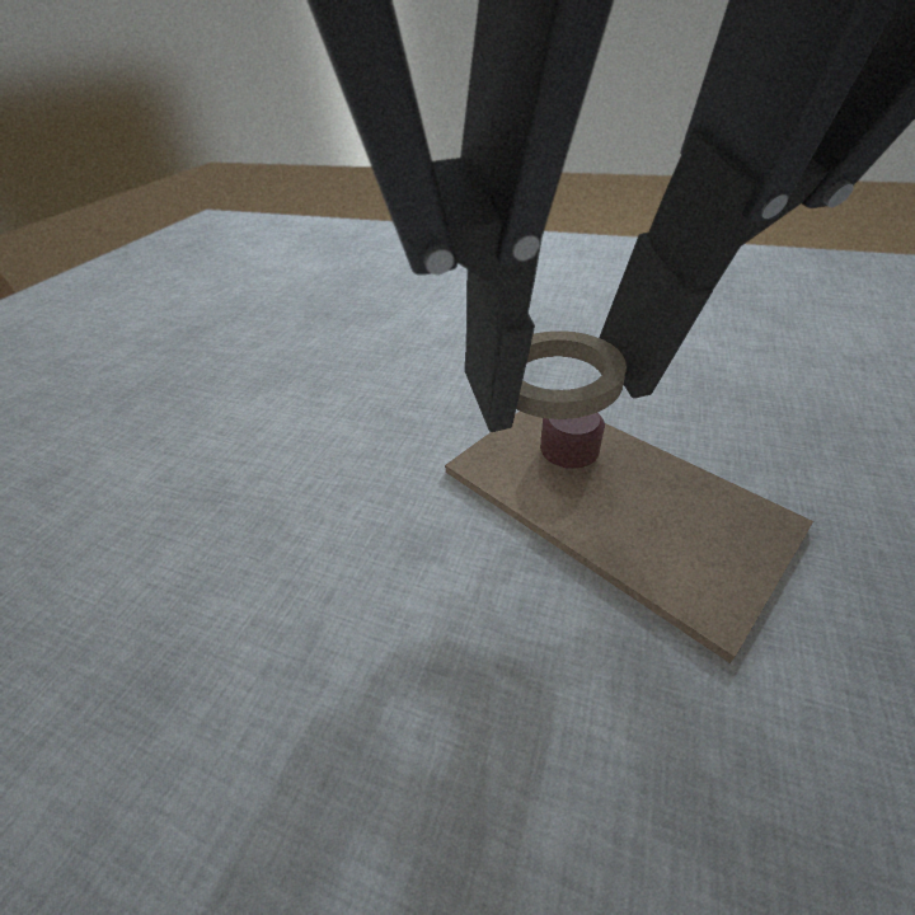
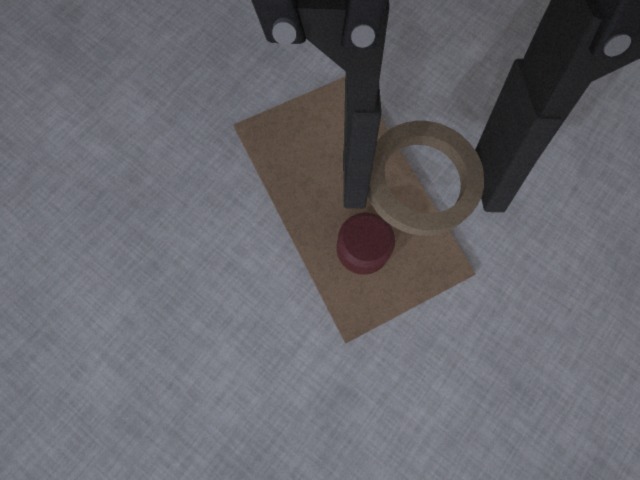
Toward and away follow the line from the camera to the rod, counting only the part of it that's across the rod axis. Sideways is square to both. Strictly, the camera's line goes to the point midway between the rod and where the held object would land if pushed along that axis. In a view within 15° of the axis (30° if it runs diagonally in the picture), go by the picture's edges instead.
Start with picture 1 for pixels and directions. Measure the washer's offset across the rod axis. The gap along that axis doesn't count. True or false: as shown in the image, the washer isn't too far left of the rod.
False

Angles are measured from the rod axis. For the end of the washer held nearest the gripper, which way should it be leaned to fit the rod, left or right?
right

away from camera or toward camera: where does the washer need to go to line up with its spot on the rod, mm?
away from camera, 17.2 mm
